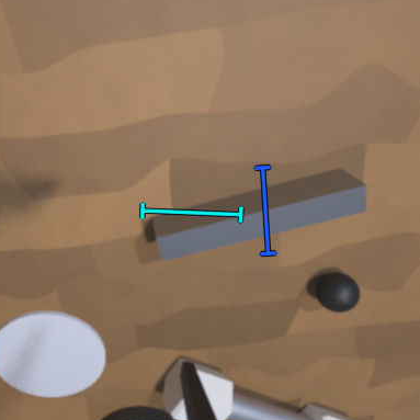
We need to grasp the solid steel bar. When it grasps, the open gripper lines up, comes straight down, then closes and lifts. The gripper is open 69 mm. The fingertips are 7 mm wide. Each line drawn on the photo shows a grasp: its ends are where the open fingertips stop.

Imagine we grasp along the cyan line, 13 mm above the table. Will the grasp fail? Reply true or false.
true
